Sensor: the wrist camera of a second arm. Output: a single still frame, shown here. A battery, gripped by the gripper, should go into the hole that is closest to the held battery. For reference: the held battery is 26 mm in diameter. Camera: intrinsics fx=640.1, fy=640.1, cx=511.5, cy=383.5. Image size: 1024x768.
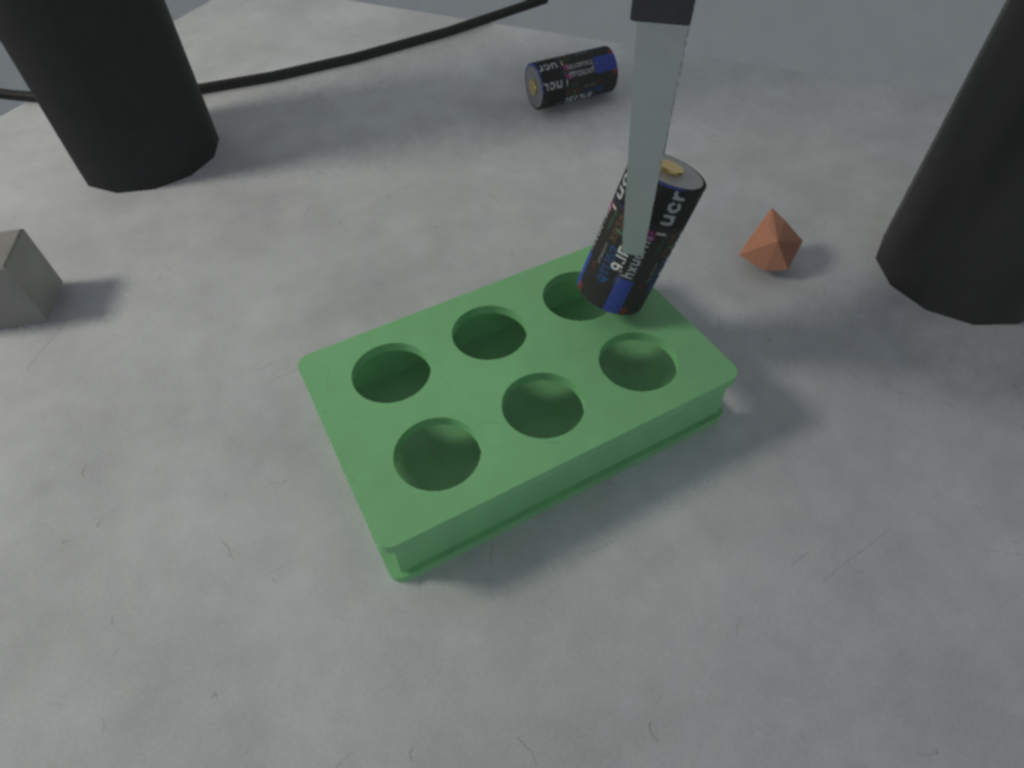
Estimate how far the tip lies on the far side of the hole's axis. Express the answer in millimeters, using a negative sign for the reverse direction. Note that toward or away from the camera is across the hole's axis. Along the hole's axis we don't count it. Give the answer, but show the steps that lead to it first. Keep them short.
Tip at (609, 293), hole at (578, 295)
Gap along the axis ≈ 6.3 mm
Pushed straight in, it lands at (608, 305)
Its miss has a component of 7.8 px towards the camera
Scale that way ≈ 1.8 px/mm
Offset = 7.8 / 1.8 = 4.3 mm
Answer: -4.3
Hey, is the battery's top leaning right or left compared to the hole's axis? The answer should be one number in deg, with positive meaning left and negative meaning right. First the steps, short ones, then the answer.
Tip at (609, 293)
50 mm back along its center line: (669, 169)
If it were straight, that would be at (624, 173)
The difference has a component of 45.4 px right
At about 3.21 px/mm, that's 45.4 / 3.21 = 14.1 mm
Its top leans asin(14.1 / 50) = 16° that way, so its tip points left
Answer: -16
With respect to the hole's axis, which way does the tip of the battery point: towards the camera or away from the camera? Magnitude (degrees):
towards, 10°
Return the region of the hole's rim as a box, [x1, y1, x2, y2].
[542, 271, 614, 320]
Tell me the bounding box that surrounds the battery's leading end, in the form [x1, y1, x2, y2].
[577, 271, 642, 315]
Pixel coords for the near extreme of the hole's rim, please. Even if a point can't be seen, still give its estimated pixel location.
(575, 320)
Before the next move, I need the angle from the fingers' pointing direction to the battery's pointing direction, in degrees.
19°
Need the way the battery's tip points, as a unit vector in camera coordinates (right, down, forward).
[-0.28, 0.70, 0.66]
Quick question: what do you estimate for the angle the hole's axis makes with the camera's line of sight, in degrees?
47°
